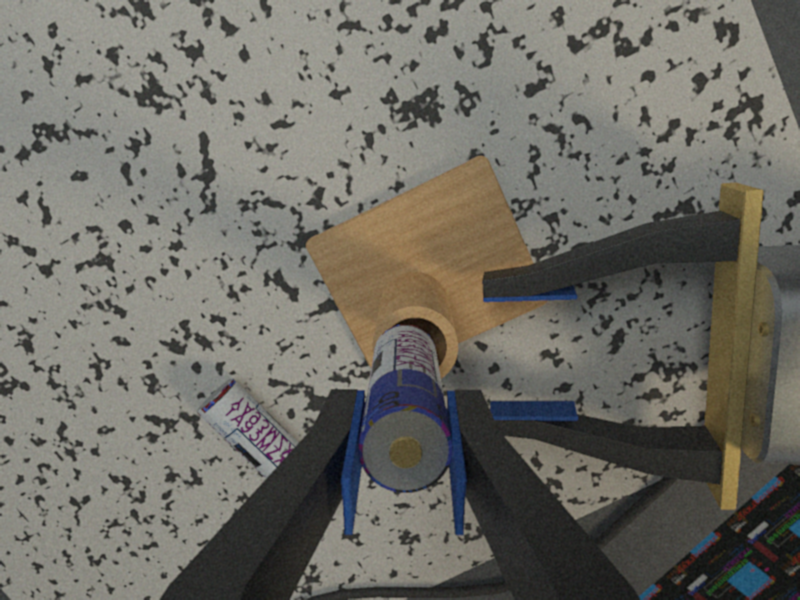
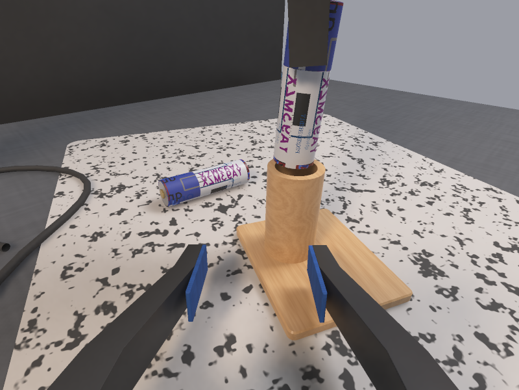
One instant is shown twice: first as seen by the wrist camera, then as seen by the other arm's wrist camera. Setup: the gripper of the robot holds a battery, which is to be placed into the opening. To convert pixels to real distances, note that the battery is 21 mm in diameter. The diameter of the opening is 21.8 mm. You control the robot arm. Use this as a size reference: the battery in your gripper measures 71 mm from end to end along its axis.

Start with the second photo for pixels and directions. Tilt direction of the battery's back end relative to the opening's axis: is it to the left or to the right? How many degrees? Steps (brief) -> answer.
Leading end at (293, 160)
30 mm back along its center line: (301, 101)
If it were straight, that would be at (298, 101)
The difference has a component of 3.8 px to the right
At about 2.15 px/mm, that's 3.8 / 2.15 = 1.8 mm
Its back end leans asin(1.8 / 30) = 3° that way, so its leading end points to the left
Final answer: 3° right

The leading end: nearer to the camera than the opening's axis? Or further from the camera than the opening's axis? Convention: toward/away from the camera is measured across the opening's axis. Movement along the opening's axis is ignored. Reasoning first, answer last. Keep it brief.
The second photo: leading end at (293, 160), opening at (296, 166)
The first photo: leading end at (404, 353), opening at (415, 347)
Let g be the gap along the axis, d the offset away from the second photo's camera, and s the offset to the right in the second photo
s ≈ -1.7 mm
In the second photo it looks 3.0 mm out along the axis: 0.91 g + 0.41 d = 3.0
In the first photo it looks -3.5 mm across the axis (right is positive): -1.0 d + 0.06 s = -3.5
Solving: g = 1.8 mm, d = 3.4 mm
Final answer: Further
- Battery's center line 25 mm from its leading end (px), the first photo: (405, 379)
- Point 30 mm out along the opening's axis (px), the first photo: (415, 383)
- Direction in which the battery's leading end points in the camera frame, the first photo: [-0.01, -0.21, 0.98]
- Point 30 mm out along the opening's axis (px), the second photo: (301, 107)
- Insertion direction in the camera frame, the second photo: [-0.02, 0.86, 0.50]
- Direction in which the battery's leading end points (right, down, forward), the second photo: [-0.08, 0.85, 0.52]
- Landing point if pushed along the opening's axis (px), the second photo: (293, 163)
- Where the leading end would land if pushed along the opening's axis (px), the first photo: (405, 351)
